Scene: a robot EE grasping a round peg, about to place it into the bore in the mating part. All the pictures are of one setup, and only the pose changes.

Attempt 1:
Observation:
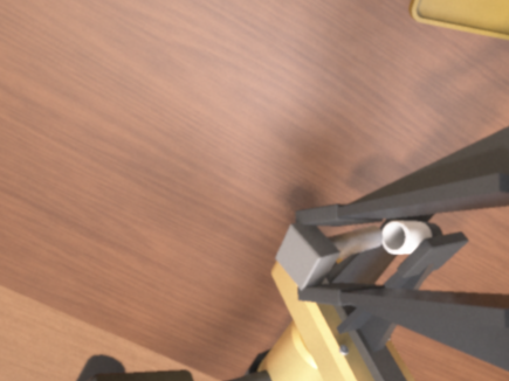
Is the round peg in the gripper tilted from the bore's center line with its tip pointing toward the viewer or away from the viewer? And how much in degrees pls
1° away
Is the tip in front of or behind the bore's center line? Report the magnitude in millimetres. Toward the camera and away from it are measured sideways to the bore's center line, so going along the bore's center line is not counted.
5 mm behind
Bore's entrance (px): [394, 237]

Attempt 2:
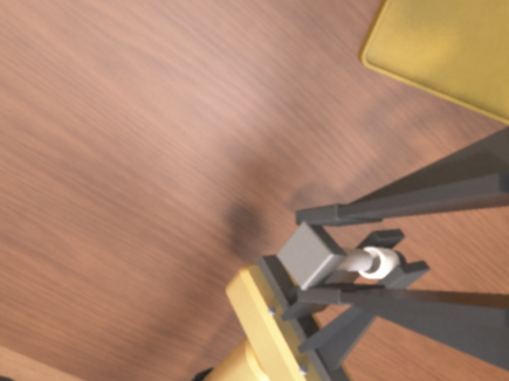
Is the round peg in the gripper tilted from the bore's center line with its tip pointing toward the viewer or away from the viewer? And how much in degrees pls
0°
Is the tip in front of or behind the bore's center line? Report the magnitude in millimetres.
0 mm
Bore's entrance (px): [369, 262]

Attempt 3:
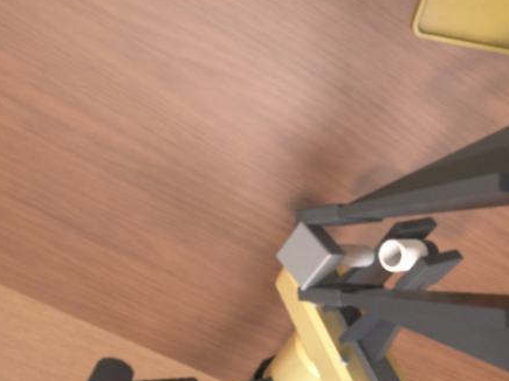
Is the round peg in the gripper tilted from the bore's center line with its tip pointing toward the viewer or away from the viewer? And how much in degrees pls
12° away
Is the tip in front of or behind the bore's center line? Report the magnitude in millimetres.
4 mm behind
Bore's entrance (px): [391, 255]

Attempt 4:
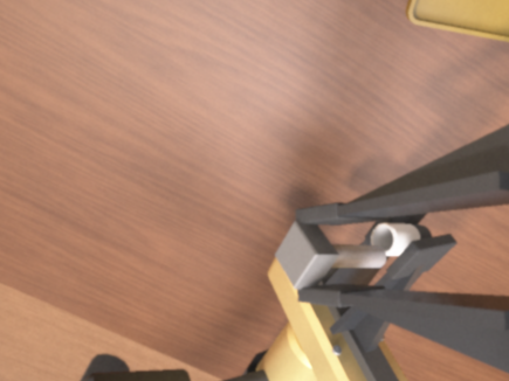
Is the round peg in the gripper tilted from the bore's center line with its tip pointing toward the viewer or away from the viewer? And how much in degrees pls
0°
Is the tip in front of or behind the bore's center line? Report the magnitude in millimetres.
0 mm
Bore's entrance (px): [382, 239]

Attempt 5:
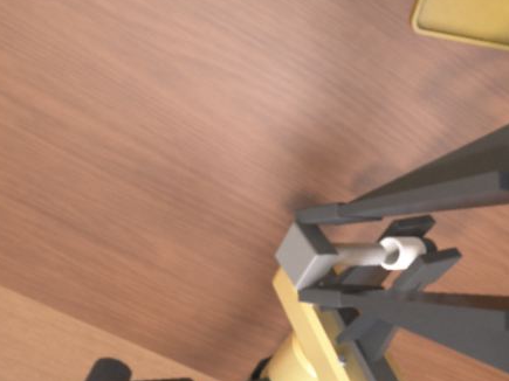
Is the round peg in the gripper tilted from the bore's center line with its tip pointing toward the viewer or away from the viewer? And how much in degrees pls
0°
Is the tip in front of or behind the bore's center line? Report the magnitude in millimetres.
0 mm
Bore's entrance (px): [389, 253]

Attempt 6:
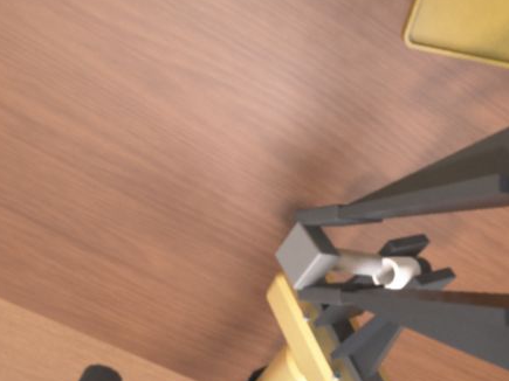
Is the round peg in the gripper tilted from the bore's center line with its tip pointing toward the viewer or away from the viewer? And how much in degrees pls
2° away
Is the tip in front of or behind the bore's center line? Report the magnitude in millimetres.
1 mm in front
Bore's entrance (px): [384, 273]

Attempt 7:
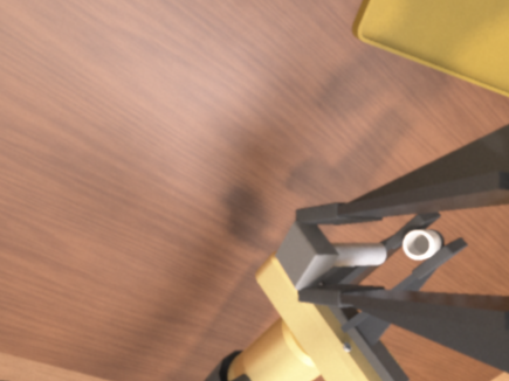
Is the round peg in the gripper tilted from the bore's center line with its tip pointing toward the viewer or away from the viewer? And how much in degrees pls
20° toward
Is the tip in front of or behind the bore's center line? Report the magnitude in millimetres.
7 mm behind
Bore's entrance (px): [417, 244]

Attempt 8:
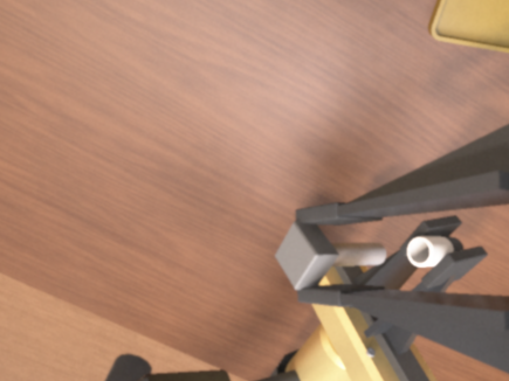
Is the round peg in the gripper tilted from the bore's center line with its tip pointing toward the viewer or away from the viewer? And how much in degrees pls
1° away
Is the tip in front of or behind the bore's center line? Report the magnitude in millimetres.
2 mm in front
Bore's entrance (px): [419, 251]
